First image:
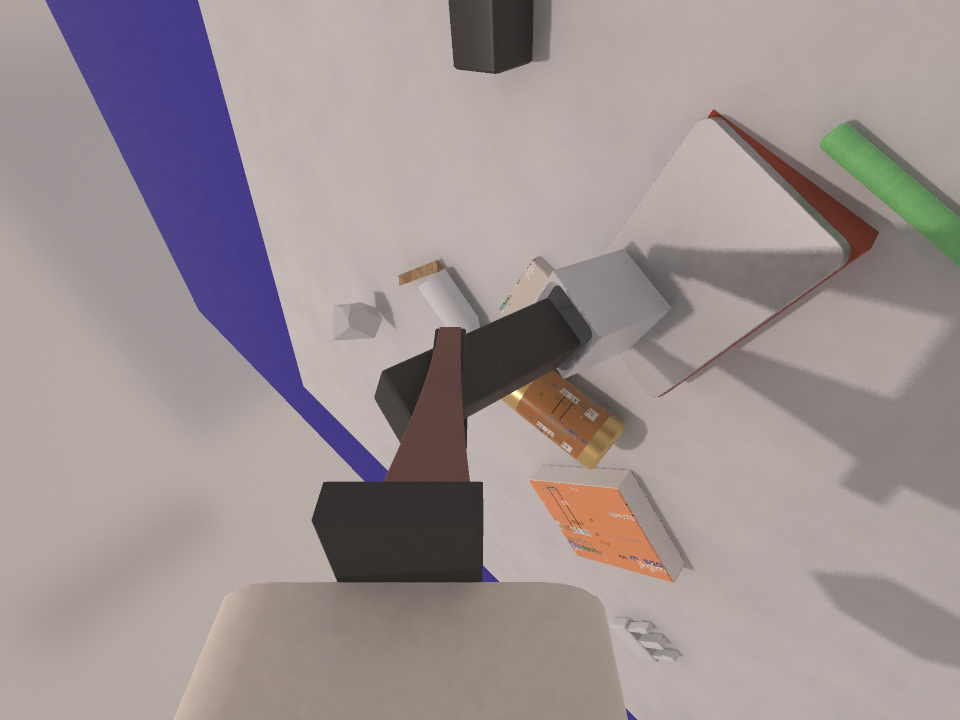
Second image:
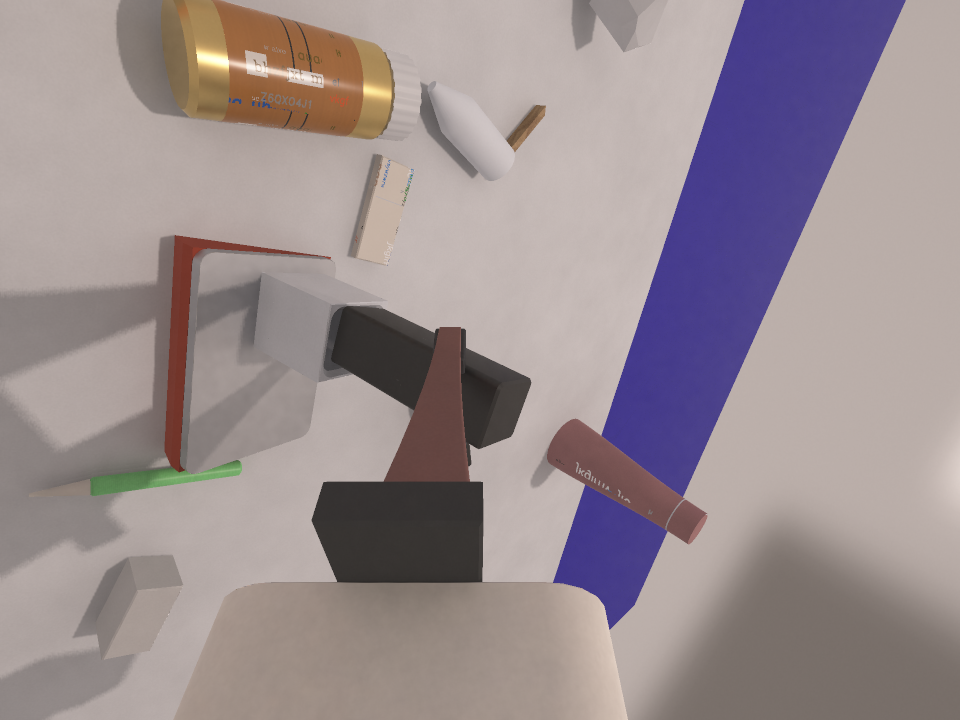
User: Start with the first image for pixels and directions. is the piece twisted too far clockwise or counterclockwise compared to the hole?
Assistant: clockwise
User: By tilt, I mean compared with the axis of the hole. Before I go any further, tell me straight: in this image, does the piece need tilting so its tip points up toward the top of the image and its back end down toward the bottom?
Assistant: No
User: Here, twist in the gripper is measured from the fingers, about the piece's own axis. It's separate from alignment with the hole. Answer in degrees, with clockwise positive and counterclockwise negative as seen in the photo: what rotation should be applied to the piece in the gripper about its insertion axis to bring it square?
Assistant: -30°
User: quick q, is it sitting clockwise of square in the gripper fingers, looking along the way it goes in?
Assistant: yes
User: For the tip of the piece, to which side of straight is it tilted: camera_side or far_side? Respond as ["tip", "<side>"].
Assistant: ["tip", "far_side"]
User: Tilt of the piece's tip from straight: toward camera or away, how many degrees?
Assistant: Away, 2°
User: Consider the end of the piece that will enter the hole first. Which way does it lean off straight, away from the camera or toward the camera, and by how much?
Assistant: Away from the camera, 2°
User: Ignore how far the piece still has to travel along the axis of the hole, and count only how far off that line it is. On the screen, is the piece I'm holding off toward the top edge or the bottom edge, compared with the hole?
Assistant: bottom
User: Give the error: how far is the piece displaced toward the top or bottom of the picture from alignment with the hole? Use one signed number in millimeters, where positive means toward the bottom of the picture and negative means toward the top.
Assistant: +1.5 mm
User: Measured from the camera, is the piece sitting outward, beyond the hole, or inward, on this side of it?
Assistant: Outward
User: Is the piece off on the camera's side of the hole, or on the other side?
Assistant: the other side
